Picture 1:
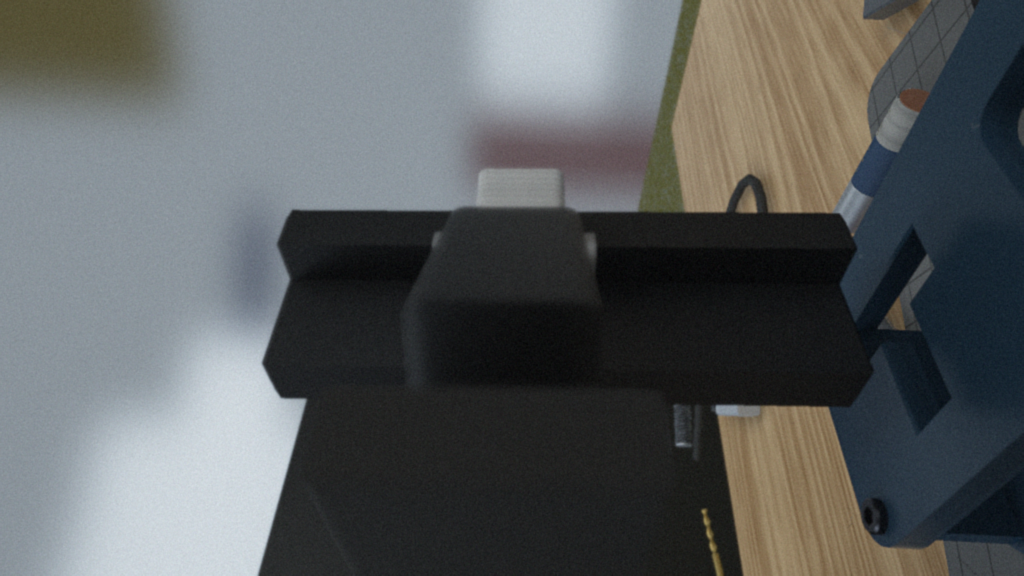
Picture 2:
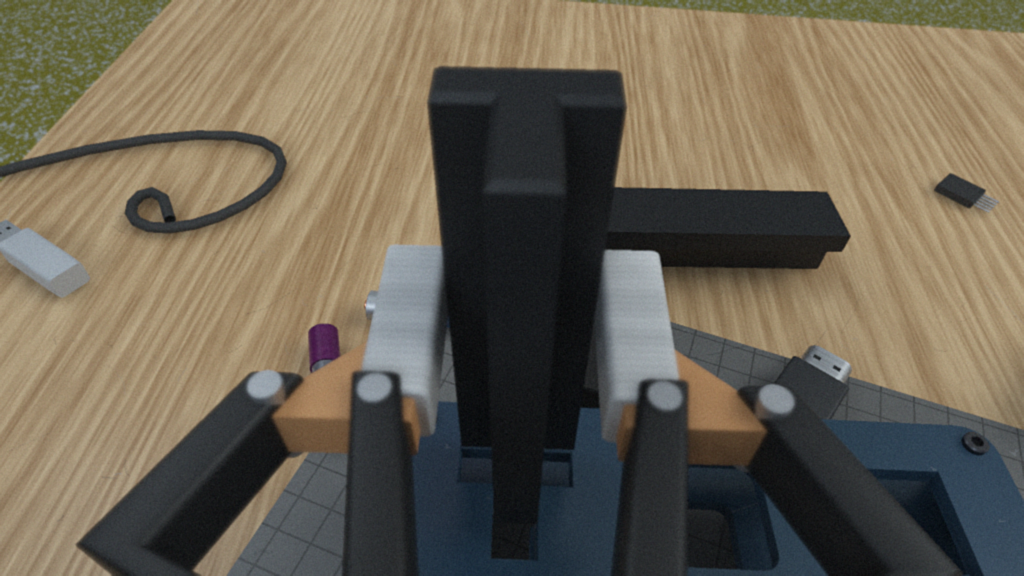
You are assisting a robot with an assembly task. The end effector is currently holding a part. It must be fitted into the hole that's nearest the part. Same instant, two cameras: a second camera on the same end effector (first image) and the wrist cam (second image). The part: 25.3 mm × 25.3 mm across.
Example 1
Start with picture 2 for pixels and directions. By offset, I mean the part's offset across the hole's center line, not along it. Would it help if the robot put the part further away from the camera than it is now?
No

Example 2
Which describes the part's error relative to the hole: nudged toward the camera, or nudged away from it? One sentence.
It's nudged away from the camera.

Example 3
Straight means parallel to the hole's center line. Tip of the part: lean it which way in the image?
Left
